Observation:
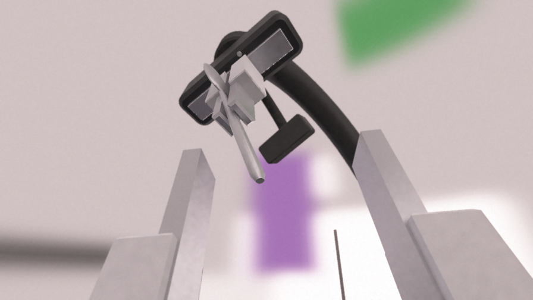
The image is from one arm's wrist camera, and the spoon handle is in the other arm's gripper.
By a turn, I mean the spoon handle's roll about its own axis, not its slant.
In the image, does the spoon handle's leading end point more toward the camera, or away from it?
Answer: Toward
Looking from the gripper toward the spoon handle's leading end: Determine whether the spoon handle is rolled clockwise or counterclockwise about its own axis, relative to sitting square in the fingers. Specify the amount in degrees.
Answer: 0 degrees
